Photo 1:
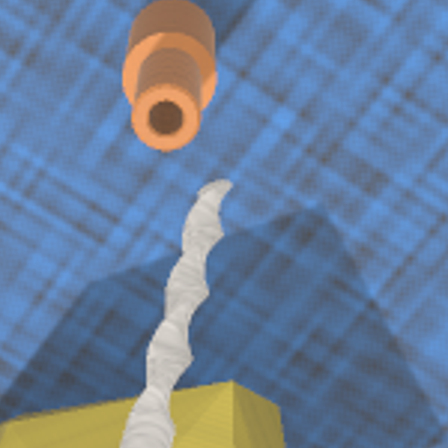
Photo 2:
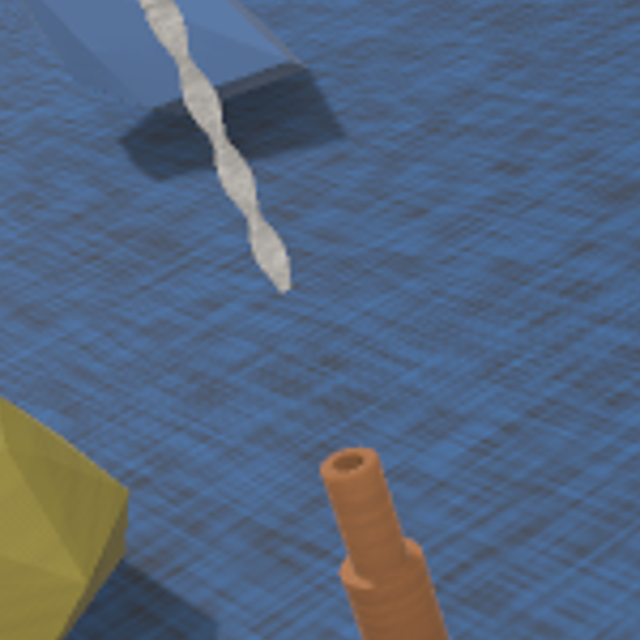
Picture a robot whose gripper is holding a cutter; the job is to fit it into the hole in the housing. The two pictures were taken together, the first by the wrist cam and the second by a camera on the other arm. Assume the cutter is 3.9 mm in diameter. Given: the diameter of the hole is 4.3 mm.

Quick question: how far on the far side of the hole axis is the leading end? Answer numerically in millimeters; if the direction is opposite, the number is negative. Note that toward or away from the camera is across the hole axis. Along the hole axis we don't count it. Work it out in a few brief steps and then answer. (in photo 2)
Photo 2: leading end at [285, 288], hole at [348, 461]
Photo 1: leading end at [214, 189], hole at [166, 118]
Let g be the gap along the axis, d the offset away from photo 2's camera, and s the offset to the right in photo 2
s ≈ -0.9 mm
In photo 2 it looks 22.9 mm out along the axis: 0.88 g + 0.48 d = 22.9
In photo 1 it looks 5.4 mm across the axis (right is positive): -0.85 d - 0.52 s = 5.4
Solving: g = 29.2 mm, d = -5.8 mm
So: -5.8
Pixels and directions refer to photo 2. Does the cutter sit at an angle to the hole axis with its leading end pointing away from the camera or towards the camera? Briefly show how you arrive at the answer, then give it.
If it were straight, the cutter would be seen about 68° from end-on
It's seen about 81° from end-on
Its back end leans 81 - 68 = 13° away from the camera, so its leading end points towards the camera
So: Towards
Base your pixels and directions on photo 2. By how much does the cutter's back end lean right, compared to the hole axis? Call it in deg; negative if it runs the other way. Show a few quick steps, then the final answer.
Leading end at [285, 288]
30 mm back along its center line: [180, 53]
If it were straight, that would be at [208, 52]
The difference has a component of 27.6 px left
At about 8.63 px/mm, that's 27.6 / 8.63 = 3.2 mm
Its back end leans asin(3.2 / 30) = 6° that way, so its leading end points right
So: -6
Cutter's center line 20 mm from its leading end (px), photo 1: [183, 307]
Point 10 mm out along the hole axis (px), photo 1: [164, 145]
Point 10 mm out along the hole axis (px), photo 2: [328, 399]
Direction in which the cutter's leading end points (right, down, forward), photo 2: [0.36, 0.85, 0.38]
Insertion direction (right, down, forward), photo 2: [0.21, 0.79, 0.57]
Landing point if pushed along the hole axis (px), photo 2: [348, 483]
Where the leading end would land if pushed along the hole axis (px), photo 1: [212, 103]
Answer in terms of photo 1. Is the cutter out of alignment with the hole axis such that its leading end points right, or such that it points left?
Right
